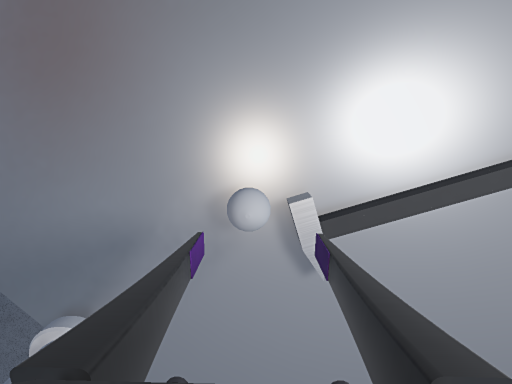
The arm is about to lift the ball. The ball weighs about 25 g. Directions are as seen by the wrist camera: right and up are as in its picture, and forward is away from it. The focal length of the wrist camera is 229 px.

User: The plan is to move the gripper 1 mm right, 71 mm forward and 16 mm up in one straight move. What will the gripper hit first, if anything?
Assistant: The hammer

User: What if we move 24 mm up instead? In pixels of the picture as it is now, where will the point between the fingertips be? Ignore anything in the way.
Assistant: [259, 209]

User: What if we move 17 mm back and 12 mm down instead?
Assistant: [259, 268]
